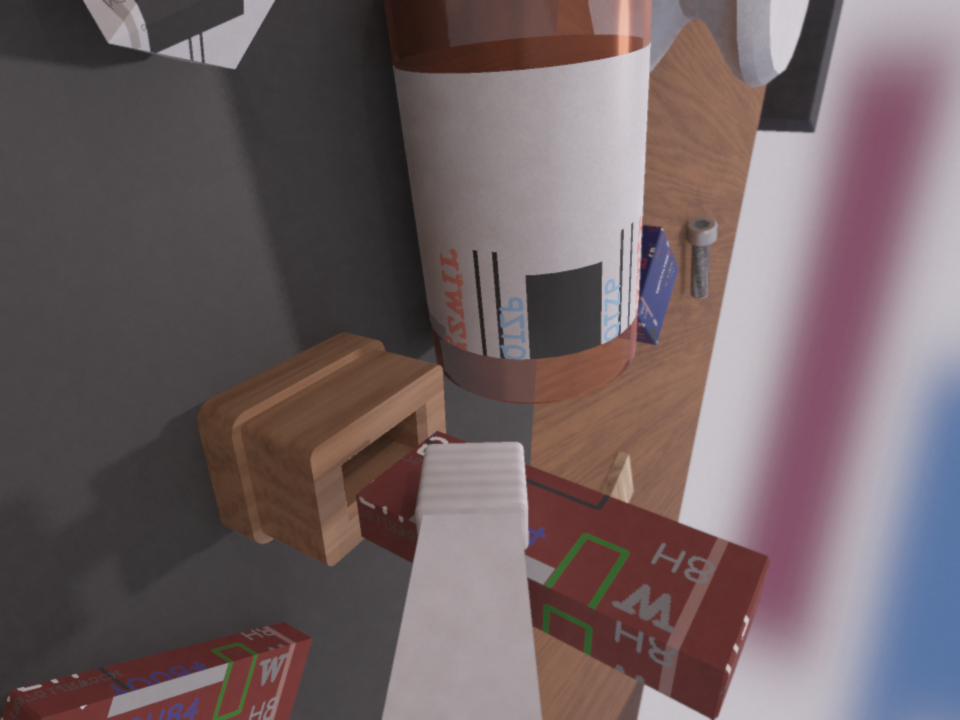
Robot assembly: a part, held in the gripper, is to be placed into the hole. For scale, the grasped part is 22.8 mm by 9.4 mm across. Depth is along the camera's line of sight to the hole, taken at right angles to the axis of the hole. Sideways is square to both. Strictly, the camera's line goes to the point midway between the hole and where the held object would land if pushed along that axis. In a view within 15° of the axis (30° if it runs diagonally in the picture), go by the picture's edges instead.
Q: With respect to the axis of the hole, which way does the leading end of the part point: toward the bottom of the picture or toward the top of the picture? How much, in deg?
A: Up, 3°
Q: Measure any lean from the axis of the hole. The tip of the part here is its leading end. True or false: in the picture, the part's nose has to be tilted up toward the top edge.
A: False
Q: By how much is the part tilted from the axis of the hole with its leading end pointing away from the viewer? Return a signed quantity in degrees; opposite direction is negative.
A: 1
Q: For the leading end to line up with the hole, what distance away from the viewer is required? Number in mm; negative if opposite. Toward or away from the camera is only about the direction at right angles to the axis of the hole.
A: 8.0
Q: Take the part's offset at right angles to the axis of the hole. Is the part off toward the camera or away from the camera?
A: toward the camera
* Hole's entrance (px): (389, 459)
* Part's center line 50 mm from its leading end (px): (659, 595)
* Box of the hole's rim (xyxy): [347, 412, 424, 510]
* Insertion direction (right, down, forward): [-0.85, -0.21, 0.48]
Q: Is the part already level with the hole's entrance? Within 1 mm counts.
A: No
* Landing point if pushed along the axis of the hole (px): (361, 465)
